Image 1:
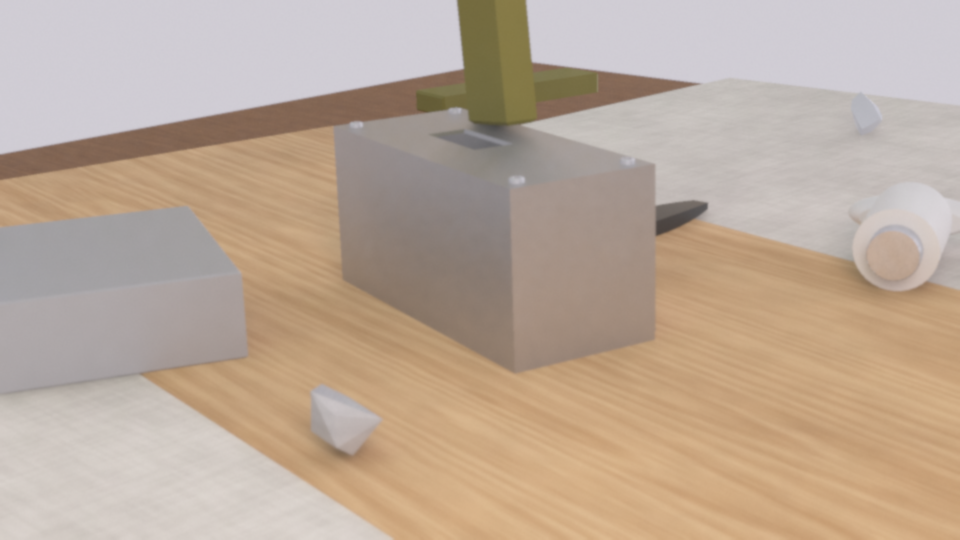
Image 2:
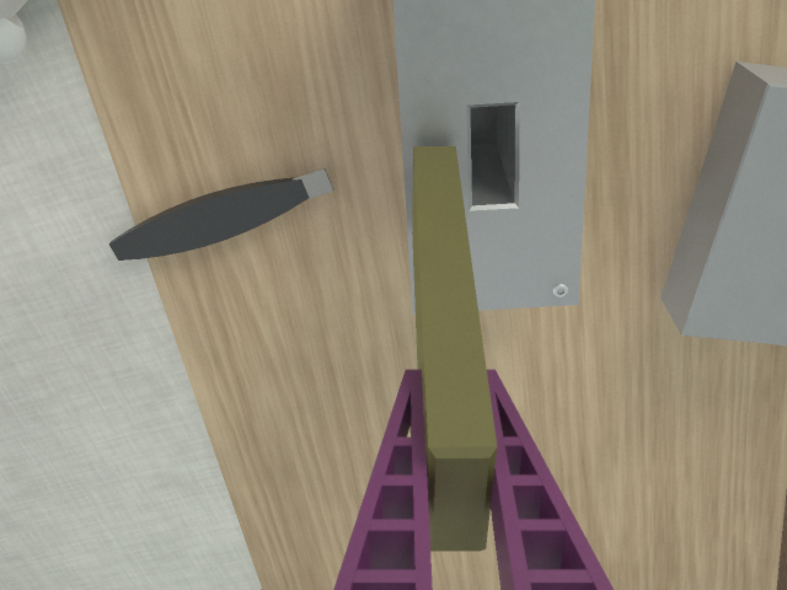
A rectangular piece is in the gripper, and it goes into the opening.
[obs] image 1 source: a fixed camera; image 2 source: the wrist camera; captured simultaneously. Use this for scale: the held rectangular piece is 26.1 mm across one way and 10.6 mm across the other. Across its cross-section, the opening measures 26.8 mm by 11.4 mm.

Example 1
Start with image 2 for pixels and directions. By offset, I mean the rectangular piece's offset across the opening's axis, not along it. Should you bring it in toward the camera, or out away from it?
In toward the camera
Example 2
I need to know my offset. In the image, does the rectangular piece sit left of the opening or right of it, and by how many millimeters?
Left of it, 17 mm
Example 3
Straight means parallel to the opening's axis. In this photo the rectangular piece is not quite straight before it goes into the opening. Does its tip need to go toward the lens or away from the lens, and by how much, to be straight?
Away from the lens, 8°
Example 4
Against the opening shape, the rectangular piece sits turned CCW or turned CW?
CW
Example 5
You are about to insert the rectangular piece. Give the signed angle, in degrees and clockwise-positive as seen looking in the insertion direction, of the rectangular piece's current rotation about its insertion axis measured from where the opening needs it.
+4°
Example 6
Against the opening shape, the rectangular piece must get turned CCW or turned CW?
CCW
